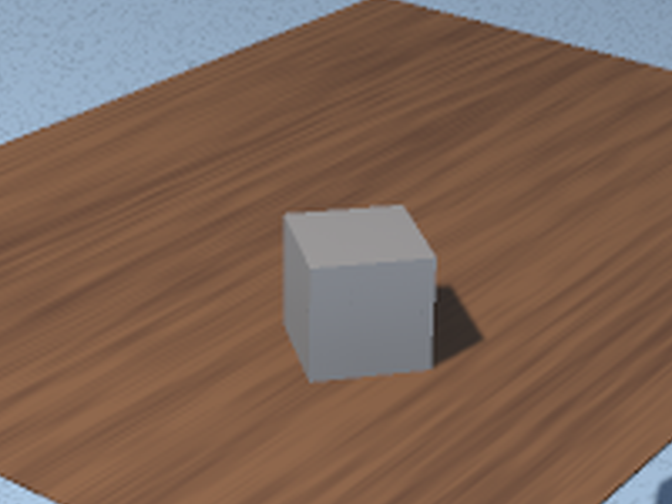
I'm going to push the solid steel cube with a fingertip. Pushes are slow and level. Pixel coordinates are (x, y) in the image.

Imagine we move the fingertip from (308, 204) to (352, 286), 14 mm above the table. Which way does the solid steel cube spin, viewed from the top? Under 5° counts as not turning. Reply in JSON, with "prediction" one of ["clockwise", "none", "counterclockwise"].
{"prediction": "none"}
